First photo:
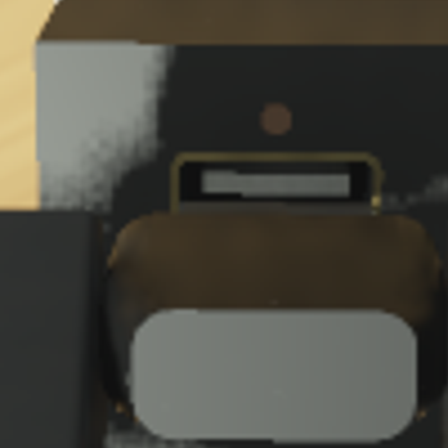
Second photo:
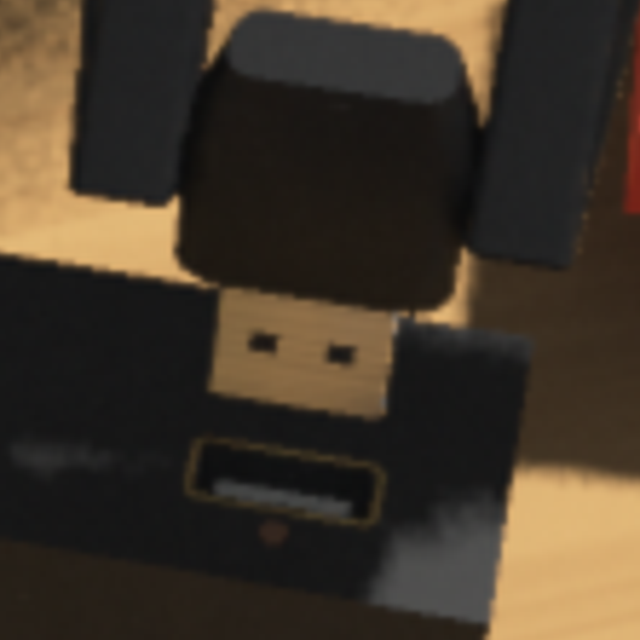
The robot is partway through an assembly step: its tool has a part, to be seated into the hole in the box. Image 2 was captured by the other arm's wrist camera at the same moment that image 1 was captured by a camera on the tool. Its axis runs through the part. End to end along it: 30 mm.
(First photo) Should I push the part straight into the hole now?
Yes. It's lined up and straight, so slide it straight in.
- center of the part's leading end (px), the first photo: [275, 237]
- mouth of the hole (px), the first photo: [276, 200]
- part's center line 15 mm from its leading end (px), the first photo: [275, 300]
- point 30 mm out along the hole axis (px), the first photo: [274, 323]
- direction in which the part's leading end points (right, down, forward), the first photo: [0.00, -0.33, 0.94]
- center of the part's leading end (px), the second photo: [298, 385]
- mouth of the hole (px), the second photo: [284, 481]
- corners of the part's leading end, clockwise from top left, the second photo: [217, 349], [389, 377], [380, 422], [207, 393]
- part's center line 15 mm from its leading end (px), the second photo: [320, 225]
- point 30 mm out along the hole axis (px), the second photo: [329, 165]
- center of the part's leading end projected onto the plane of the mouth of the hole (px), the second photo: [285, 479]
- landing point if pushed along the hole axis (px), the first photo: [276, 202]
